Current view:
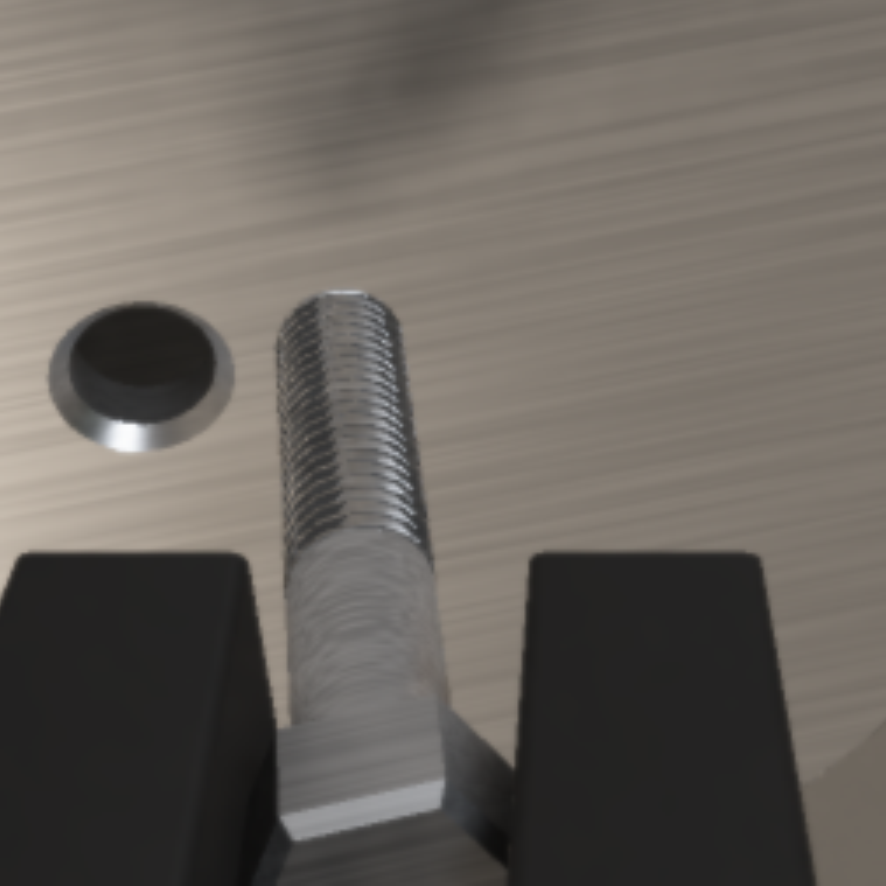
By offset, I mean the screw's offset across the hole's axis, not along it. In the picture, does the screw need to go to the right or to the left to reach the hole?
It needs to go to the left.

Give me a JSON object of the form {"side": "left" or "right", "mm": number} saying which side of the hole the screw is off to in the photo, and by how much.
{"side": "right", "mm": 7.6}

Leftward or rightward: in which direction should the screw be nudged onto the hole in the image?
Leftward

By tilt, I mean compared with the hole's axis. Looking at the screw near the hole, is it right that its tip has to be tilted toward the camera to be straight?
Yes

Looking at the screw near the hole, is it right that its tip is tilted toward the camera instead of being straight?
No

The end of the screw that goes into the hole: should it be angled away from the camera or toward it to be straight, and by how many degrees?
Toward the camera, 7°

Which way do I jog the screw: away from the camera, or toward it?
away

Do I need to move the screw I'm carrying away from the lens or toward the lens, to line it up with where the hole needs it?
I need to move it away from the lens.

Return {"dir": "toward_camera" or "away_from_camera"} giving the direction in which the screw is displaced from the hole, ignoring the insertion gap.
{"dir": "toward_camera"}
